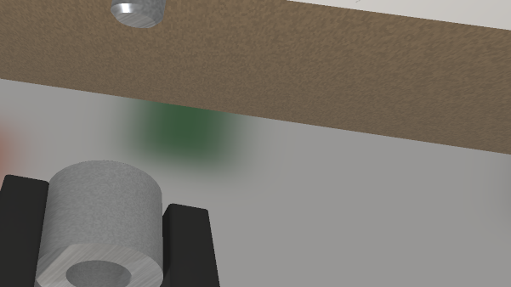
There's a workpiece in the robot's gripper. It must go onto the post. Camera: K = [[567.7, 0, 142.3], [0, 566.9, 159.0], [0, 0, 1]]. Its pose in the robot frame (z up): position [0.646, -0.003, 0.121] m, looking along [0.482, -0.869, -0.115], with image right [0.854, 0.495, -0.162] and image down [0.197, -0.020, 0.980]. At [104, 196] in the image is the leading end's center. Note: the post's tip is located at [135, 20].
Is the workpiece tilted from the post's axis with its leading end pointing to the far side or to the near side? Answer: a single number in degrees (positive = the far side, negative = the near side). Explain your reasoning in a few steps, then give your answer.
If it were straight, the workpiece would be seen about 88° from end-on
It's seen about 54° from end-on
Its rear end leans 88 - 54 = 34° to the near side, so its leading end points to the far side
Answer: +34
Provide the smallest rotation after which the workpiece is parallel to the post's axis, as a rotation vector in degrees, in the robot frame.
[33, 10, 0]
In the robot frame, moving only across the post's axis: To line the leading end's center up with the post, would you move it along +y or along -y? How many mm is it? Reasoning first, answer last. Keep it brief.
Move right ≈ 0.2 mm, along [0.90, 0.44, 0.00]
Move to the far side ≈ -0.7 mm, along [0.44, -0.90, 0.00]
y: 0.2 × 0.44 + -0.7 × -0.9 = 0.7 mm
Answer: +y, 0.7 mm
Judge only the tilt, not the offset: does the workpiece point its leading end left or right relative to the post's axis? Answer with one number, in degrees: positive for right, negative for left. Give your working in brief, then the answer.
Leading end at [104, 196]
10 mm back along its center line: [101, 238]
If it were straight, that would be at [95, 245]
The difference has a component of 4.2 px right
At about 5.1 px/mm, that's 4.2 / 5.1 = 0.8 mm
Its rear end leans asin(0.8 / 10) = 5° that way, so its leading end points left
Answer: -5
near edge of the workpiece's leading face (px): [107, 159]
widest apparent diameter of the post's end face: 40 px
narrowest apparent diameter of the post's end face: 14 px
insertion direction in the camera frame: [0.16, -0.98, 0.11]
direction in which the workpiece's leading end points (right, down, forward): [0.01, -0.77, 0.64]
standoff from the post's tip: 37.3 mm
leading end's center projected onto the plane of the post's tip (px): [134, 21]
